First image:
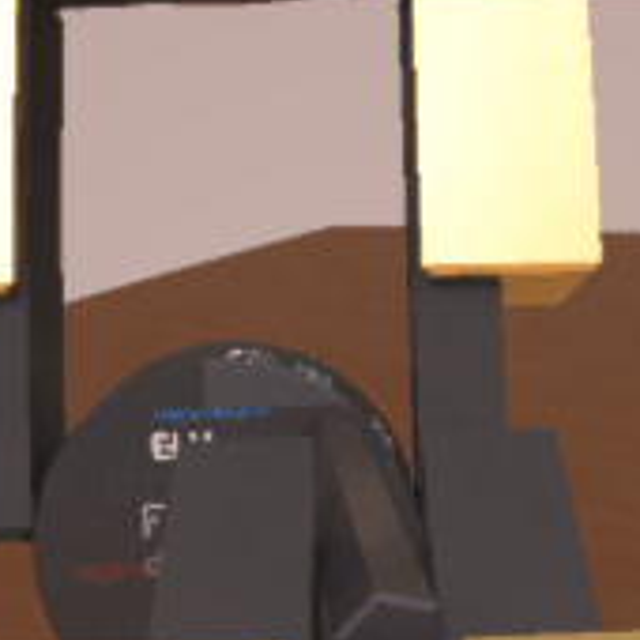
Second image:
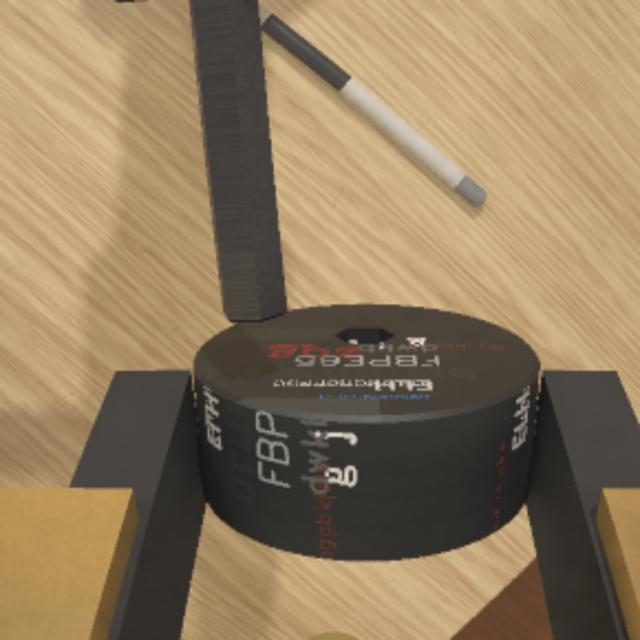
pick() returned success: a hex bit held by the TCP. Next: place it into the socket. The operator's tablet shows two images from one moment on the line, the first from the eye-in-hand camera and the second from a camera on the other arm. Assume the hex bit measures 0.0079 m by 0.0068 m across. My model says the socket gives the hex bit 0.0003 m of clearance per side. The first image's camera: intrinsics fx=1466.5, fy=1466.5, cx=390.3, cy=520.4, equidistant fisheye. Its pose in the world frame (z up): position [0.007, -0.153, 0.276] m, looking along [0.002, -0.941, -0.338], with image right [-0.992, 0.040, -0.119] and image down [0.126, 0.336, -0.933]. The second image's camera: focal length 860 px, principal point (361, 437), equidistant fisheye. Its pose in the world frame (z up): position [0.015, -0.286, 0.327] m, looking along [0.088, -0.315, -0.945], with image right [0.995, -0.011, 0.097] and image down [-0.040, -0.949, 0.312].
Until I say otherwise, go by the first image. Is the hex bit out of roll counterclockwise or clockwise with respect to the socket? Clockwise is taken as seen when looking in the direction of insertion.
Clockwise

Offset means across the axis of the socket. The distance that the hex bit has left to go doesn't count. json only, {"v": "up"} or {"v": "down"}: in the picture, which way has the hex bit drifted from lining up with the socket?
{"v": "up"}

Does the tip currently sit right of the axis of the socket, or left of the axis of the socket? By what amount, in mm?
Right, 11.9 mm

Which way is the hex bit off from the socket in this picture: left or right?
right

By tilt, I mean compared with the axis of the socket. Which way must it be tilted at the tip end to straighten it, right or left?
right
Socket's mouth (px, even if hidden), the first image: (230, 606)
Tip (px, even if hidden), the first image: (330, 448)
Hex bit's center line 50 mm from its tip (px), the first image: (370, 574)
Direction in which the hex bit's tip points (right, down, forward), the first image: [-0.10, -0.23, 0.97]
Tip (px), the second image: (255, 314)
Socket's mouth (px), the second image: (364, 335)
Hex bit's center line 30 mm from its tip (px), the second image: (227, 47)
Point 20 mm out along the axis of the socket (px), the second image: (364, 190)
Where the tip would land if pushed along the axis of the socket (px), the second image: (258, 387)
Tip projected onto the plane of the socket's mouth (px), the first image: (331, 434)

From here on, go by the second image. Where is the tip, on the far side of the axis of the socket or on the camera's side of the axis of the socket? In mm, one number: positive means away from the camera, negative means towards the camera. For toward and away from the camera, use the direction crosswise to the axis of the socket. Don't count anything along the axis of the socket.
-19.0

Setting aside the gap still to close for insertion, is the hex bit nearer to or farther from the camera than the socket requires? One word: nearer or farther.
nearer

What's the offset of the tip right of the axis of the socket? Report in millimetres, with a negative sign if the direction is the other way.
-13.5

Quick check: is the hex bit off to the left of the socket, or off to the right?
It's off to the left.

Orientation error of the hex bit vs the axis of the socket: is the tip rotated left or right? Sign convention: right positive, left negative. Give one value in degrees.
4
